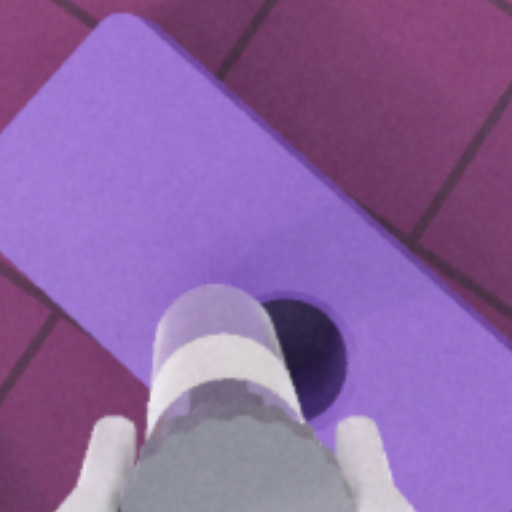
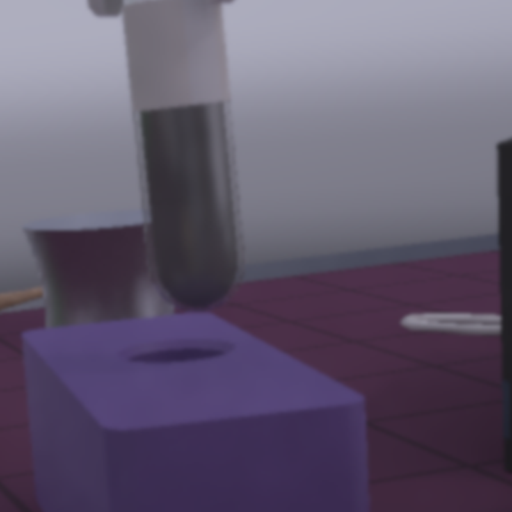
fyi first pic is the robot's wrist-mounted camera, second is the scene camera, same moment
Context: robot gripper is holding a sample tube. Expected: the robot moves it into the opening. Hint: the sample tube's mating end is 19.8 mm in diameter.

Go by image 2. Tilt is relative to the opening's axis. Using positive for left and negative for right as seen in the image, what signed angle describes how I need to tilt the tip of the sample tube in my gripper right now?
2°
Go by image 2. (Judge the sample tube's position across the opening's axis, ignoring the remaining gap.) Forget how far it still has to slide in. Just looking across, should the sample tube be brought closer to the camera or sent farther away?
farther away
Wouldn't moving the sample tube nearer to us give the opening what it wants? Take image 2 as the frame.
No
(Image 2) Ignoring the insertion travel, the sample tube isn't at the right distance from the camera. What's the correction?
Move it farther from the camera.
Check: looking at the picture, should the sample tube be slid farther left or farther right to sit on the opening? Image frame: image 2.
Farther left
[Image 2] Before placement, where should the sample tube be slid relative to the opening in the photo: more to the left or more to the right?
It should be slid more to the left.
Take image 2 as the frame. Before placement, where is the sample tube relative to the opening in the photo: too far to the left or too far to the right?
It's too far to the right.
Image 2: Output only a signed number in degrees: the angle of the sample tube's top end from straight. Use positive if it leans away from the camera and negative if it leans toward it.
2
